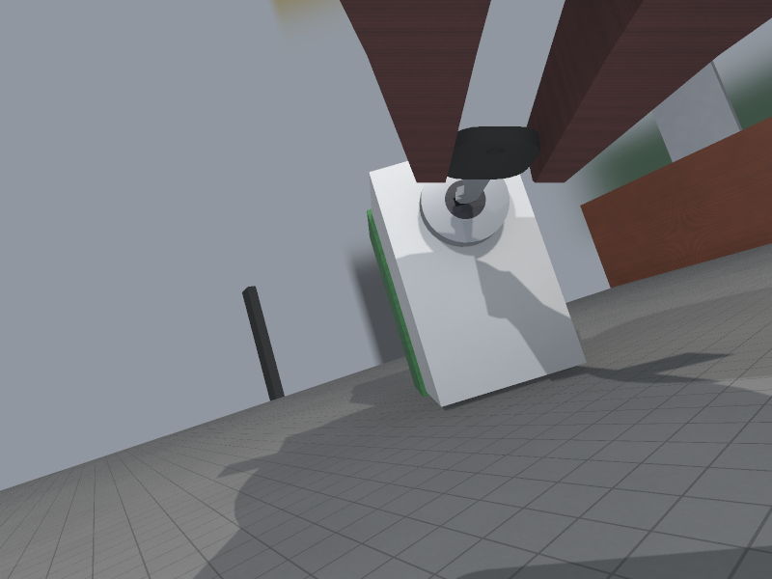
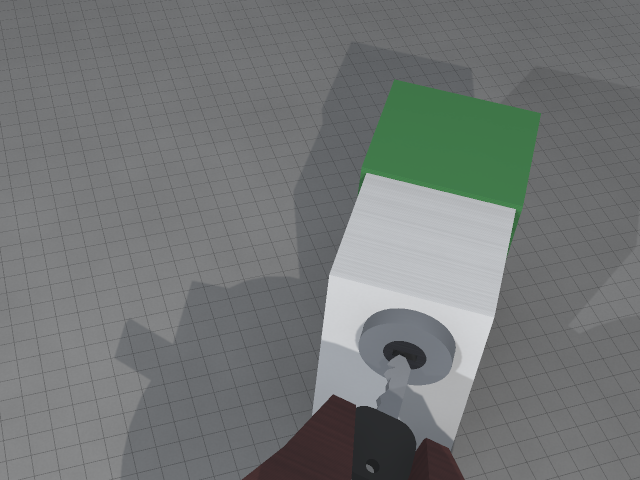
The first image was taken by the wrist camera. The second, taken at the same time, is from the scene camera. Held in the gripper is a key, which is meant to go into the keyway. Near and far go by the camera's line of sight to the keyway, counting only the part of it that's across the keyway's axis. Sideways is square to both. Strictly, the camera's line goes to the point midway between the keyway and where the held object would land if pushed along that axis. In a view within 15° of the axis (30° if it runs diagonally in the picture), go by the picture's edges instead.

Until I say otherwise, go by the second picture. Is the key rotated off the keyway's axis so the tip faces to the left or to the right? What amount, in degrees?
0°
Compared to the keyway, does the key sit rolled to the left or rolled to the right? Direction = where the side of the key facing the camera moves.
Right
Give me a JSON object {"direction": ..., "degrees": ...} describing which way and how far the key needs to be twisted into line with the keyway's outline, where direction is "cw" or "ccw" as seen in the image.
{"direction": "ccw", "degrees": 17}
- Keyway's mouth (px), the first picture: x=465, y=199
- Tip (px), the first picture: x=463, y=199
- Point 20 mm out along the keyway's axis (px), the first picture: x=479, y=174
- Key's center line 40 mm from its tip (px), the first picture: x=497, y=139
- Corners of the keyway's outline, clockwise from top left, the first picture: x=453, y=198, x=474, y=191, x=477, y=200, x=455, y=206
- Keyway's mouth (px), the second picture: x=404, y=355
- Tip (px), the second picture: x=400, y=358
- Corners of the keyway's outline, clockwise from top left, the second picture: x=393, y=349, x=417, y=355, x=415, y=361, x=392, y=355
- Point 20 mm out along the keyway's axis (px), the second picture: x=389, y=410
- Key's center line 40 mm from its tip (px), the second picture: x=368, y=474
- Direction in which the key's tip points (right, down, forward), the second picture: [0.27, -0.69, 0.67]
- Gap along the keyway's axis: 1.3 mm
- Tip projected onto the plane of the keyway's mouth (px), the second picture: x=401, y=354
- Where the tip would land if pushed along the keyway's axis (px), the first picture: x=462, y=200
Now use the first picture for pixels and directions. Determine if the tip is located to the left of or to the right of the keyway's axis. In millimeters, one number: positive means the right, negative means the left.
-0.5
